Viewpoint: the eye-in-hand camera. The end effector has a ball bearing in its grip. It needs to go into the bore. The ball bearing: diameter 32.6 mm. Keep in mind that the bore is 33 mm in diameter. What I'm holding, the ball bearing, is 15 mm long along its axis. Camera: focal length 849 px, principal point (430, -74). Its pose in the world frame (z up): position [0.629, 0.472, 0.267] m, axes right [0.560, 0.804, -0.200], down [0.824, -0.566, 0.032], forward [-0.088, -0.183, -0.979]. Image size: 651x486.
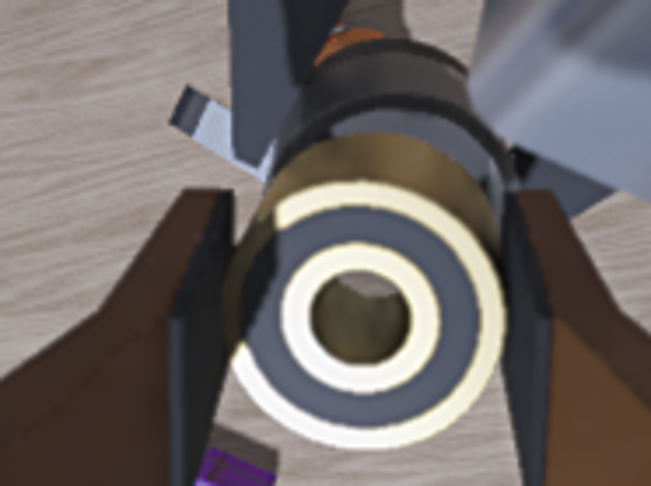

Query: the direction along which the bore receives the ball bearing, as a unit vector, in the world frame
[-0.29, -0.13, -0.95]

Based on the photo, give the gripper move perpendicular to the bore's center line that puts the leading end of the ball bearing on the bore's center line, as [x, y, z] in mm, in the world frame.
[3.1, 1.0, -1.1]

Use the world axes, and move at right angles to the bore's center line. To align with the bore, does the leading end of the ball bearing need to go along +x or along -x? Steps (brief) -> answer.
Move right ≈ 2.7 mm, along [0.51, 0.82, -0.27]
Move to the far side ≈ 2.1 mm, along [0.81, -0.56, -0.17]
x: 2.7 × 0.51 + 2.1 × 0.81 = 3.1 mm
Answer: +x

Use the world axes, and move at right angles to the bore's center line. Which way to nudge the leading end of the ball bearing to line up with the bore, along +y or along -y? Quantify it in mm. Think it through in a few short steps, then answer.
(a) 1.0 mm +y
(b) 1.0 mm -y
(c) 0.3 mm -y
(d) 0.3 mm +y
Move right ≈ 2.7 mm, along [0.51, 0.82, -0.27]
Move to the far side ≈ 2.1 mm, along [0.81, -0.56, -0.17]
y: 2.7 × 0.82 + 2.1 × -0.56 = 1.0 mm
Answer: a

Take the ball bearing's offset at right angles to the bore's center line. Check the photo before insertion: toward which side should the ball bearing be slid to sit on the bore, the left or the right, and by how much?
The right, 2.7 mm

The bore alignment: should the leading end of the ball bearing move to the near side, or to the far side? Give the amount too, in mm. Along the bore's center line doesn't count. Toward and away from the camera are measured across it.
Far side, 2.1 mm

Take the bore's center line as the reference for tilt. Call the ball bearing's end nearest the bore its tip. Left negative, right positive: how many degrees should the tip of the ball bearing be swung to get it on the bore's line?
-7°

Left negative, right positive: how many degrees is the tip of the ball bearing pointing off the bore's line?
7°

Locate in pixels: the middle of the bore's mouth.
(393, 215)

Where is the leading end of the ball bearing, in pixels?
(375, 251)

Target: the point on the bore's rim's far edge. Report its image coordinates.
(398, 316)

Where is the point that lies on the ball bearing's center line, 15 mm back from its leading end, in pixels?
(360, 318)

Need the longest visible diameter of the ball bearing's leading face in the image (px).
249 px

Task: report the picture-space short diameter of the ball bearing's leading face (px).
232 px

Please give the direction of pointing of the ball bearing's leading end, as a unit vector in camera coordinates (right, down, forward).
[0.05, -0.13, 0.99]

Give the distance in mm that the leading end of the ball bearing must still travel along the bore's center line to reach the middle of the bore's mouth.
12.2 mm

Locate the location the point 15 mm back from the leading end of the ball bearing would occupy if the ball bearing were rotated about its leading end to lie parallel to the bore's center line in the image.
(378, 326)

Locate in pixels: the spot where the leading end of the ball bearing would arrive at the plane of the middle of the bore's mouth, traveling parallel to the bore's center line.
(374, 203)
